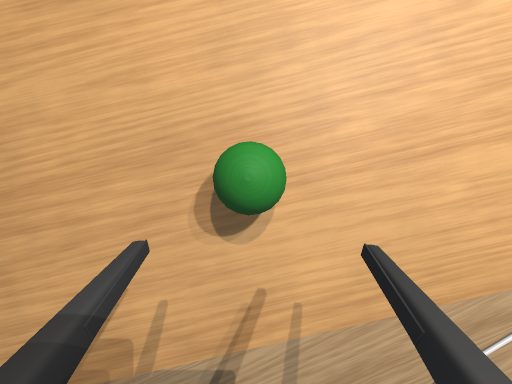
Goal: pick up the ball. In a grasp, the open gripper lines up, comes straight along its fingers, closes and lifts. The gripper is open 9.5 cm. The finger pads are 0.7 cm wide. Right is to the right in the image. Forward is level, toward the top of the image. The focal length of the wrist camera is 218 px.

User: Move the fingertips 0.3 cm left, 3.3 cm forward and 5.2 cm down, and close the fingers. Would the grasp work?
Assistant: Yes.

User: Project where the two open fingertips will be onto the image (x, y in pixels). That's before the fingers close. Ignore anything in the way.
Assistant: (180, 176) and (321, 179)

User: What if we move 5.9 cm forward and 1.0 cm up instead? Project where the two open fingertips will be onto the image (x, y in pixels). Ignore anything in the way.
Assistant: (134, 102) and (376, 106)
